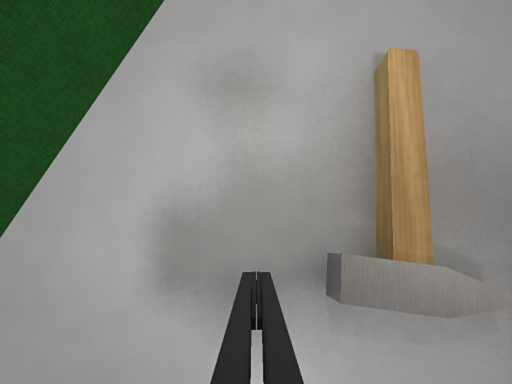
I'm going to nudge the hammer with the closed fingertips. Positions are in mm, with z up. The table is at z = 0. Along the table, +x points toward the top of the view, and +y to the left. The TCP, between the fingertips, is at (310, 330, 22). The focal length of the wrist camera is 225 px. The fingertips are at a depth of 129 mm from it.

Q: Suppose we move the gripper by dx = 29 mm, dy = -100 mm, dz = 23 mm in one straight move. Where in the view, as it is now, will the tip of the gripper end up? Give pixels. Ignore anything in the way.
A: (453, 220)

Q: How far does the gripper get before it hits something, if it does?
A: All the way

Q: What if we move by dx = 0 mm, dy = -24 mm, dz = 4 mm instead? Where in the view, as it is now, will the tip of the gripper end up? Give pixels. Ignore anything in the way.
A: (300, 277)

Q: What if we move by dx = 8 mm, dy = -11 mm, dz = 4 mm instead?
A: (275, 262)

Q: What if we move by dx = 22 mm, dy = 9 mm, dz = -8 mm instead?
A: (242, 238)

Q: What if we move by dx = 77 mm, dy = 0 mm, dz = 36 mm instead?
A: (256, 122)

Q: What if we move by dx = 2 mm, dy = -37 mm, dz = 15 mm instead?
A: (327, 274)

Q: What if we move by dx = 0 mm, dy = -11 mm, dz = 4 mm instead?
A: (275, 276)
